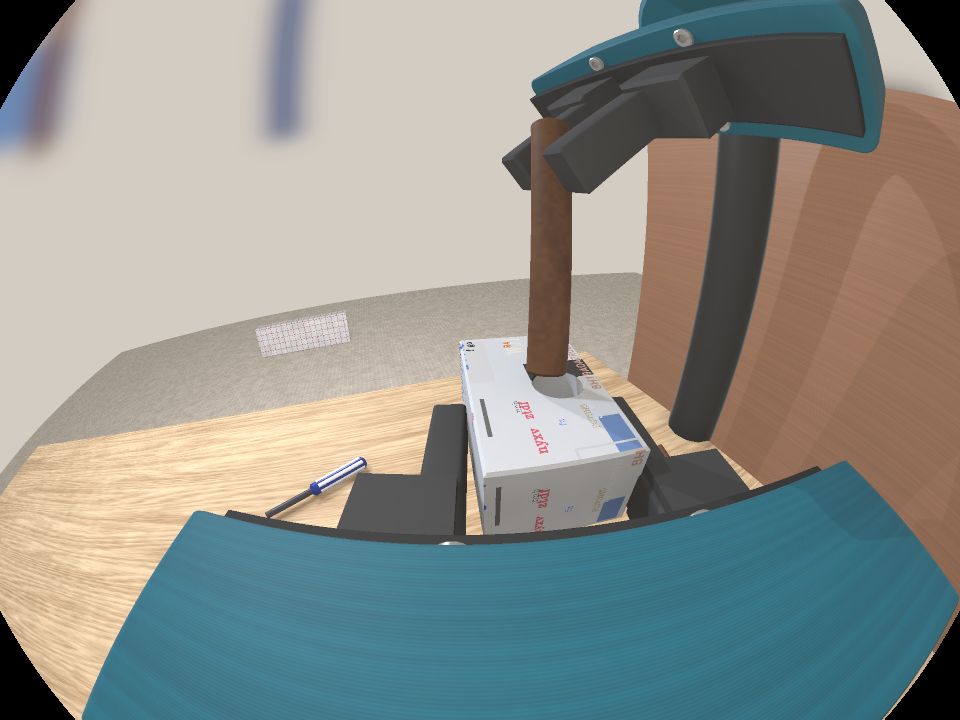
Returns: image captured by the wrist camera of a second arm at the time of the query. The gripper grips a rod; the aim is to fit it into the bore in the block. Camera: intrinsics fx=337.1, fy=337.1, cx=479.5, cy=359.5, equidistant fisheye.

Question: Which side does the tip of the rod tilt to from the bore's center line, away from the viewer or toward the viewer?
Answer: toward
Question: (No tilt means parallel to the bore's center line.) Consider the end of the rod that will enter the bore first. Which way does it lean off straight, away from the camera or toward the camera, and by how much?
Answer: Toward the camera, 19.8°
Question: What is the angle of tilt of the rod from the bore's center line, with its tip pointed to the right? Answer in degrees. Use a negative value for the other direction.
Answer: 2.2
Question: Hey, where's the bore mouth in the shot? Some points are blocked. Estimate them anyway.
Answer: (558,382)
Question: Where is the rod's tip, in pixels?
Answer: (546,373)
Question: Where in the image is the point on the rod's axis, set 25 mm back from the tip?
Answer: (551,257)
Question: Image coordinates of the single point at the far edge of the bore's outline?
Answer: (559,370)
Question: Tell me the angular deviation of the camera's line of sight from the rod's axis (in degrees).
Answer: 79.1
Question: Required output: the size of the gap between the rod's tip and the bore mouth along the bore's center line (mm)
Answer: 2.1
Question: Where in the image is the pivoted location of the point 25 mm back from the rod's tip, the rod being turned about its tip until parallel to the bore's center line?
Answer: (554,258)
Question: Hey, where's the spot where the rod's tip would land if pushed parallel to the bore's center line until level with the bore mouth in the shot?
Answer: (545,381)
